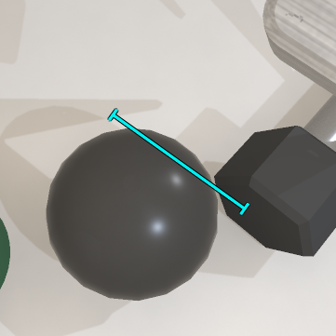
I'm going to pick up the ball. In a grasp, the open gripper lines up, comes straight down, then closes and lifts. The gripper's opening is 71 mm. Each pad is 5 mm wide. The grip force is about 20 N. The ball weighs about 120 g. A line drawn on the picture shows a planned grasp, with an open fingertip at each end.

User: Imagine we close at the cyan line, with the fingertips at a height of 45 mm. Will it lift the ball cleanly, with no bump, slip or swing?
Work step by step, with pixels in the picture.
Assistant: Open fingertips: [113, 114] and [244, 208]
Way in: clear.
The fingers overlap it by 17 mm from their tips.
They meet a corner or a slope.
That's too steep for friction to hold.
Answer: No
